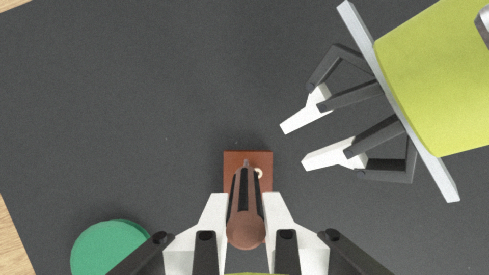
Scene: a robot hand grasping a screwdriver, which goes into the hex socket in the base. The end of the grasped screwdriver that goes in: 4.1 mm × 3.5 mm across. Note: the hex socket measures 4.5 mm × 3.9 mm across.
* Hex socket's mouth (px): (257, 173)
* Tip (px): (246, 160)
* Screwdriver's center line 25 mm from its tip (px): (246, 170)
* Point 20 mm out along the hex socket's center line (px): (259, 178)
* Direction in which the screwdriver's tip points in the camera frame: [0.01, -0.17, 0.99]
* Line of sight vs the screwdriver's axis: 16°
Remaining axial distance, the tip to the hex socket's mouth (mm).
Can't tell exactly when looking along the axis: about 0 to 13 mm. A look from the side would help.
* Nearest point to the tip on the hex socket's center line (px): (257, 174)
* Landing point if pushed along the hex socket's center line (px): (246, 160)
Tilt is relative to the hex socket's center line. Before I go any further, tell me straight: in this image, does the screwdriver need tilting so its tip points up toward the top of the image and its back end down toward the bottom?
No
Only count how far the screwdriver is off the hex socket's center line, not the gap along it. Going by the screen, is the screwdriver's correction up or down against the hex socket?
The correction is down on the screen.
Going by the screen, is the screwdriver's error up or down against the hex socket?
The error is up on the screen.
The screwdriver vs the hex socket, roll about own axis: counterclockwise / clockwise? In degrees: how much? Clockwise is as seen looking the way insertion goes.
Hard to tell from this view: somewhere between 18° clockwise and 31° counterclockwise. I'd look again from closer, or from another side.
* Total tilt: 8°
